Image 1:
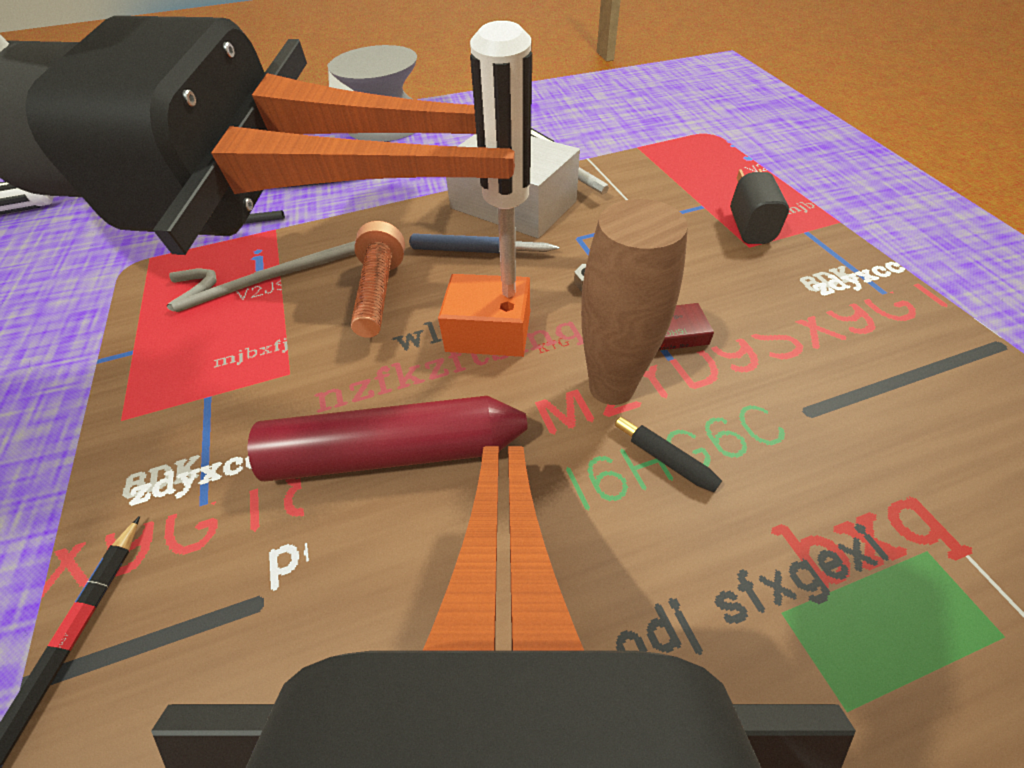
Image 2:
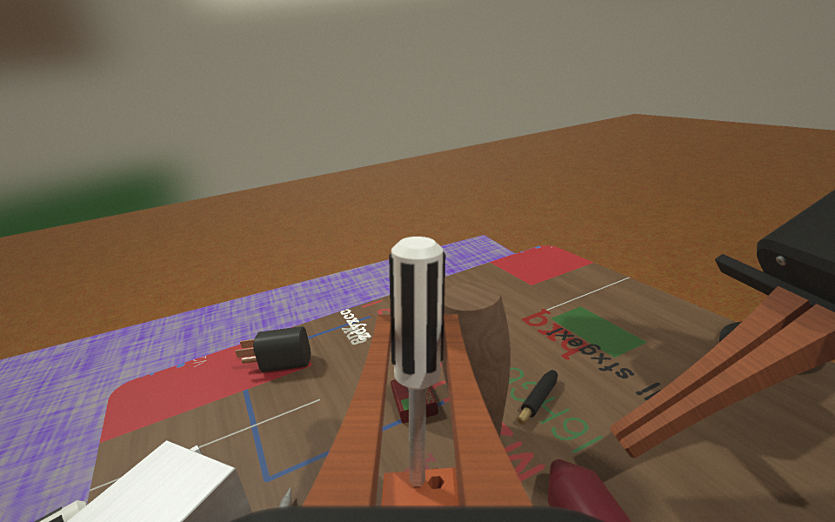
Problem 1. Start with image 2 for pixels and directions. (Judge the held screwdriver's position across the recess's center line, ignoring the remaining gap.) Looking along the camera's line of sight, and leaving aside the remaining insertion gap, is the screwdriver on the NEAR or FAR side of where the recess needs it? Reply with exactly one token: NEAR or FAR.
FAR
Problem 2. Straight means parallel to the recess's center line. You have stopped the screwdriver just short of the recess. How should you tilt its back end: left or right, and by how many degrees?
Left, 7°
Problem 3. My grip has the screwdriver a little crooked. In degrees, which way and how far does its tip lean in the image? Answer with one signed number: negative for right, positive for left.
7°
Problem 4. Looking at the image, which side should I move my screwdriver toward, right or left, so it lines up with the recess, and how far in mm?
Right, 8.8 mm
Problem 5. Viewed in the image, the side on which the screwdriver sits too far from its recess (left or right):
Left
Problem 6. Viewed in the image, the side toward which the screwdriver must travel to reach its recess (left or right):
Right
